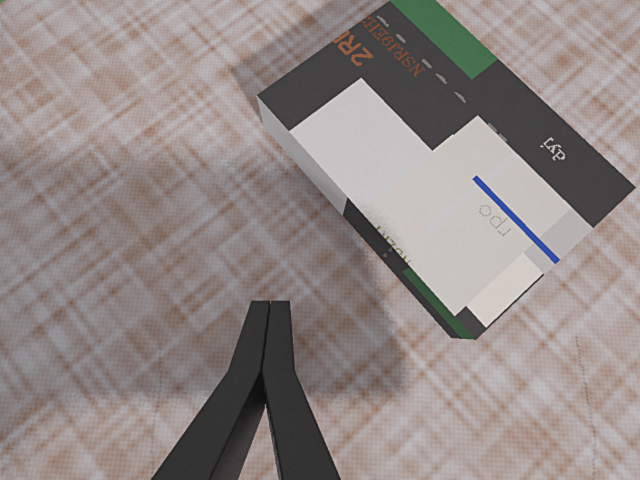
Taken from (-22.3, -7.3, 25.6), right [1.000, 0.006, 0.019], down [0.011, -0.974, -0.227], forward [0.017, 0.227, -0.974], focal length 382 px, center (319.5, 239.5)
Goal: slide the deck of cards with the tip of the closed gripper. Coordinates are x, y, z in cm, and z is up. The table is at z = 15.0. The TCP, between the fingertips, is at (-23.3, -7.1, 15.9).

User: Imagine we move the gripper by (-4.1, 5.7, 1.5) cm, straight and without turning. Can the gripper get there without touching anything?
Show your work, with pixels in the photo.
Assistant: Path of the gripper's tip: (272, 320) to (104, 76)
Height above the table: 0.9 cm to 2.4 cm
Nothing is in the way.
Answer: Yes.

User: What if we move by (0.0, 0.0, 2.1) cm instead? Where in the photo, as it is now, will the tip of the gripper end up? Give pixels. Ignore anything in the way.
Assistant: (260, 318)

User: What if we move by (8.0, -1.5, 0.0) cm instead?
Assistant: (599, 386)
